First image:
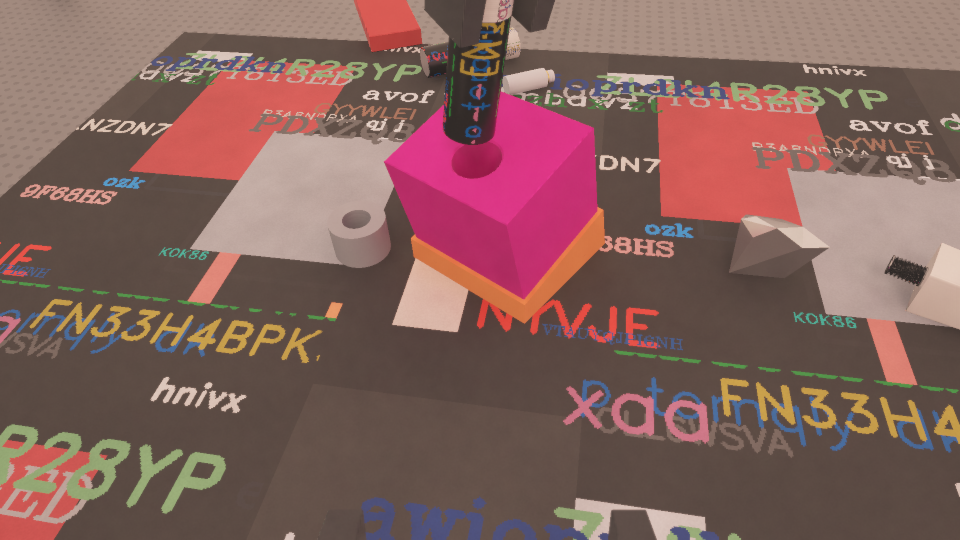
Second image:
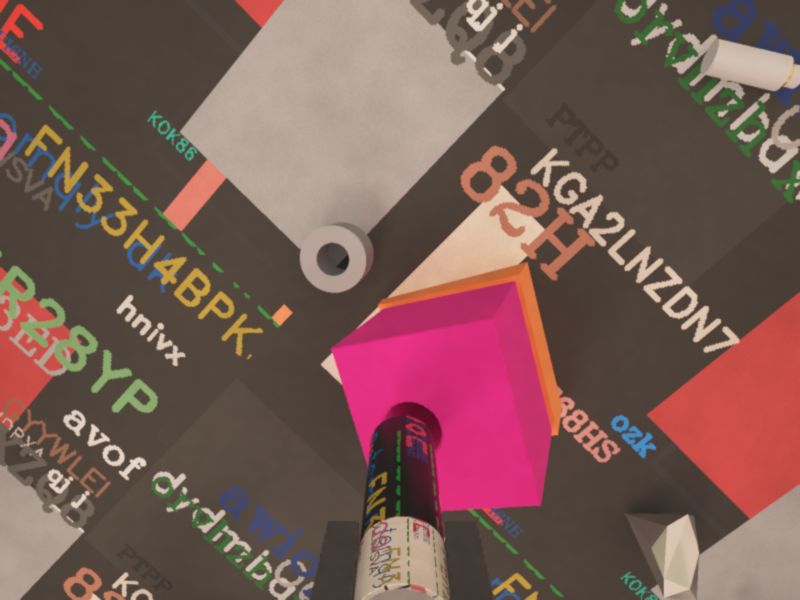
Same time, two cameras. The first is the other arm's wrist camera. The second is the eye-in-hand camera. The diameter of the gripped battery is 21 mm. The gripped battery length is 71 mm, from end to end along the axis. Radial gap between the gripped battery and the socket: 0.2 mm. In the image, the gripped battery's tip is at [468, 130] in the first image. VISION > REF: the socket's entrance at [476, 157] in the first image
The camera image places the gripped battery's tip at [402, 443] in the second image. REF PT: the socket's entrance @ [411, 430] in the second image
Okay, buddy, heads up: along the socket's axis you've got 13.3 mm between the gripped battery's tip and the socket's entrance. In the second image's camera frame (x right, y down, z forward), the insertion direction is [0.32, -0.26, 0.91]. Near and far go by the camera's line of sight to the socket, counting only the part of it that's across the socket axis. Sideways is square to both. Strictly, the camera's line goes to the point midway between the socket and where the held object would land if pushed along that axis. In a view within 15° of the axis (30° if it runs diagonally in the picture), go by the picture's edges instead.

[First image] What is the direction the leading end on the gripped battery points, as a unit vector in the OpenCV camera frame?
[-0.11, 0.69, 0.72]
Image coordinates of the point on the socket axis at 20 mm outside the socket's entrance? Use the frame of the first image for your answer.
[466, 121]
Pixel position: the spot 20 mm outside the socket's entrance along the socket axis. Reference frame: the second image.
[392, 460]
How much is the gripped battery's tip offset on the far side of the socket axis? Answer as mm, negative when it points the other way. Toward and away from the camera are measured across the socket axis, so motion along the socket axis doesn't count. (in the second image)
-2
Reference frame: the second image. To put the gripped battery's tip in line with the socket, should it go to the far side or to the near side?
Far side
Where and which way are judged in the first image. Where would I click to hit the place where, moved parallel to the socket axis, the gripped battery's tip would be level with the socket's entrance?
[474, 153]
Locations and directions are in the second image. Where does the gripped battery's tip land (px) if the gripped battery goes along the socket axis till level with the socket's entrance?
[414, 425]
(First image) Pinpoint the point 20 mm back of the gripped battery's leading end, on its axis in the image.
[473, 85]
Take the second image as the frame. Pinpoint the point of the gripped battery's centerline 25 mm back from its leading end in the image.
[402, 491]
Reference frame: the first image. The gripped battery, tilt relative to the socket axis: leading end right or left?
Left
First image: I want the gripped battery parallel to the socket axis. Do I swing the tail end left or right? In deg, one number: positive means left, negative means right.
17.5
